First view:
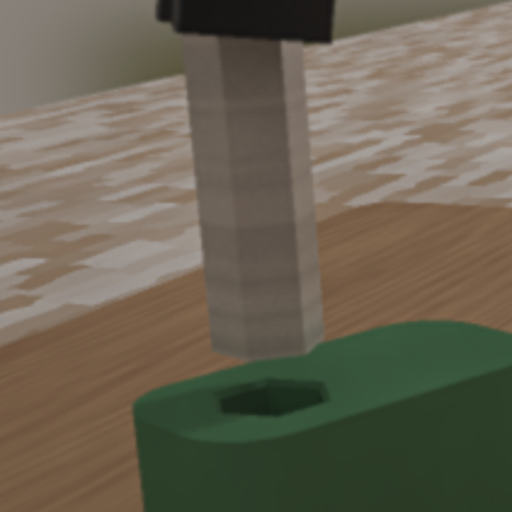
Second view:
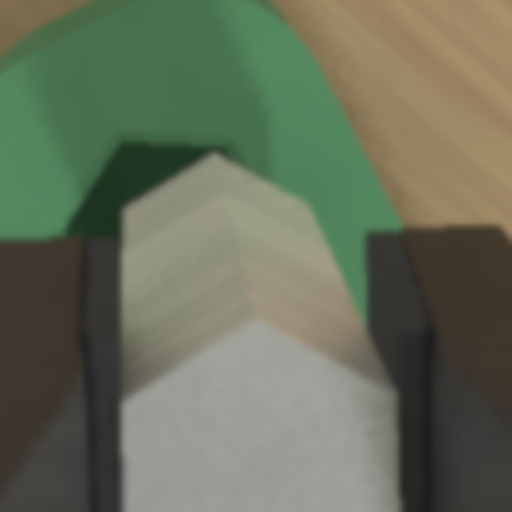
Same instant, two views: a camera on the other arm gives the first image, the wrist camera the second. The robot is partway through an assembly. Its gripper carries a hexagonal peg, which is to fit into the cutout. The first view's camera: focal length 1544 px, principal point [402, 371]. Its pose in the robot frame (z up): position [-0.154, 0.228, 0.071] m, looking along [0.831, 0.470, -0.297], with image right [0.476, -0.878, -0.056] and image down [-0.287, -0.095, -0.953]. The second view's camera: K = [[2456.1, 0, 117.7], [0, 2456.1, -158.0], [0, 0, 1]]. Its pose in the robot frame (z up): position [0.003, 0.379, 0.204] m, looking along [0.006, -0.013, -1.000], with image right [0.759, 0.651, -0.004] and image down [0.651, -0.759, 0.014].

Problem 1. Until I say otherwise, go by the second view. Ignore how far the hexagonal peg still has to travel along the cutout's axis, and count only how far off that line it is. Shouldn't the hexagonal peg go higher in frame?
Yes
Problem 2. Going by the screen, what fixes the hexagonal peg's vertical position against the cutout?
Bring it higher
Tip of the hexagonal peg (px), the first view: [268, 344]
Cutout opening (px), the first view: [271, 396]
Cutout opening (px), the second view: [168, 236]
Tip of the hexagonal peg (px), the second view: [217, 260]
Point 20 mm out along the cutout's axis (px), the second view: [172, 282]
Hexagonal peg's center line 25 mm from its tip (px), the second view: [230, 325]
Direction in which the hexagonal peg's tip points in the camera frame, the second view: [0.00, -0.01, 1.00]
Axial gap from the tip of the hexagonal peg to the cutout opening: 7.1 mm
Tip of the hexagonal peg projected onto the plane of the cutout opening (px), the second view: [214, 244]
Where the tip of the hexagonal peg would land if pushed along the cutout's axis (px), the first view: [272, 388]
